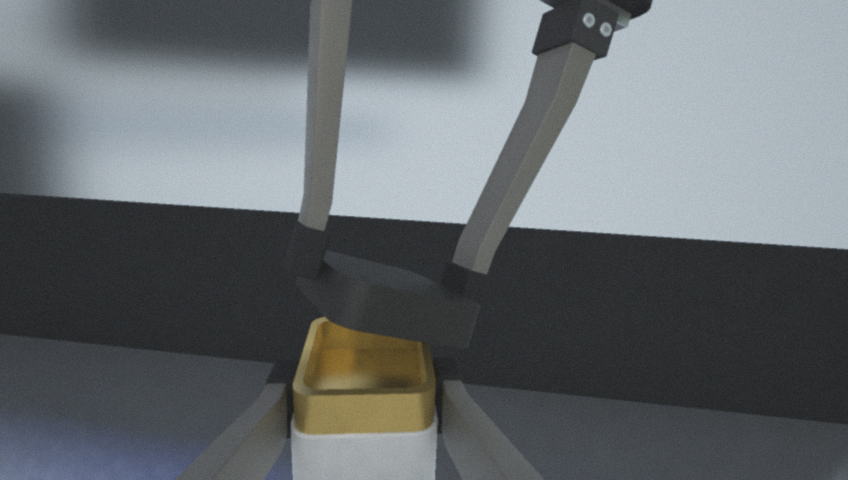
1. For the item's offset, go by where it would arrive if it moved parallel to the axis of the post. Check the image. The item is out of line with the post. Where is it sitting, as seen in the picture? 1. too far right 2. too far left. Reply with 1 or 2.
1

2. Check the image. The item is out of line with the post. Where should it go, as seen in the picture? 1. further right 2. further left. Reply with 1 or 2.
2

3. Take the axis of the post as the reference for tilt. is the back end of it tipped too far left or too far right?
right

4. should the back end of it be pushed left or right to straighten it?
left

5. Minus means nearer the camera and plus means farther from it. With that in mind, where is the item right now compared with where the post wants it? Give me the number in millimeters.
+2 mm

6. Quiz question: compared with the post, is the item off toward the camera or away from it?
Away from it

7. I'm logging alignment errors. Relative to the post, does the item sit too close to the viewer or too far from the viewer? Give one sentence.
It sits too far from the viewer.

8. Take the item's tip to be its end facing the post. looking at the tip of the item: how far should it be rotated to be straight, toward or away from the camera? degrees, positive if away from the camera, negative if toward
+13°

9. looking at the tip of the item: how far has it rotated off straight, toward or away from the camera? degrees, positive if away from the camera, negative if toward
-13°

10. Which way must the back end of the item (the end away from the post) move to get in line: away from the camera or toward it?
Toward it
